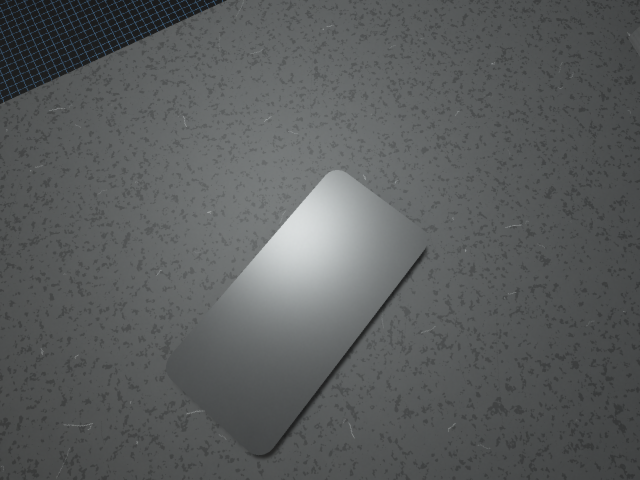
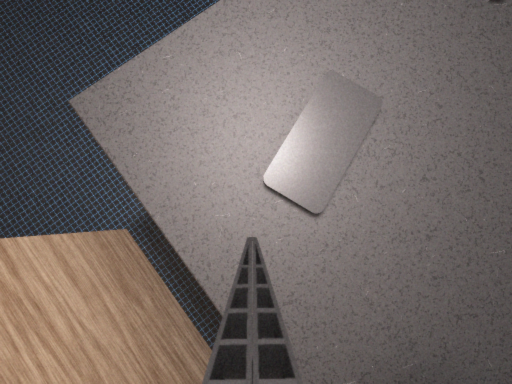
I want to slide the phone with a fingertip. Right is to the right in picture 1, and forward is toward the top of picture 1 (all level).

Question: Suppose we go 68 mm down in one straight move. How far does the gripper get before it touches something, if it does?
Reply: All the way
